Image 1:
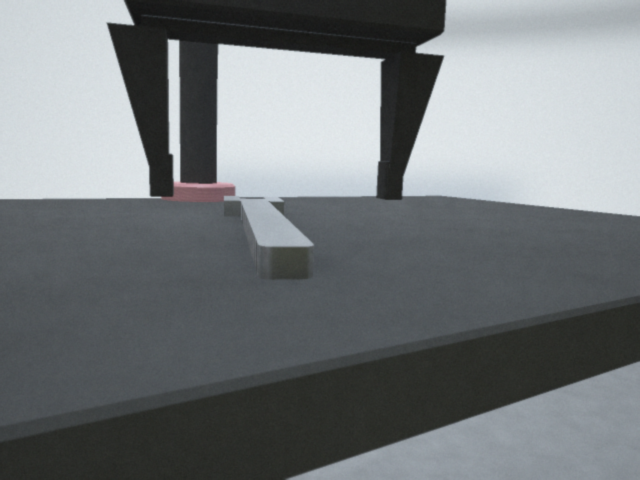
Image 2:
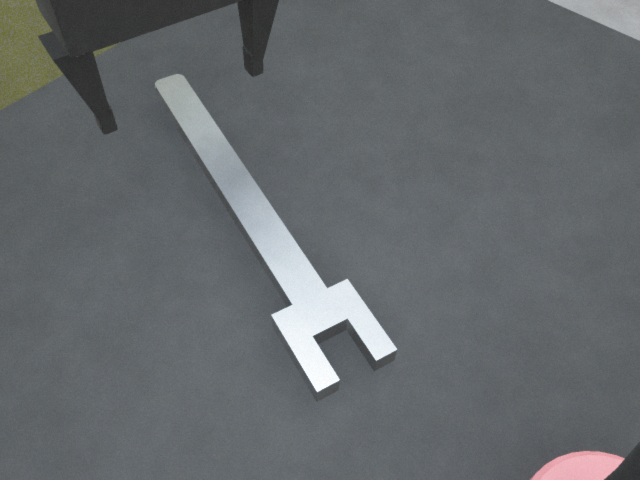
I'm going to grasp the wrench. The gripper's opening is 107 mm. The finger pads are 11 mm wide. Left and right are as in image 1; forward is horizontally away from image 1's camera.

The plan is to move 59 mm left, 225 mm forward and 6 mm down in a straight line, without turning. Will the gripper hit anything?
No
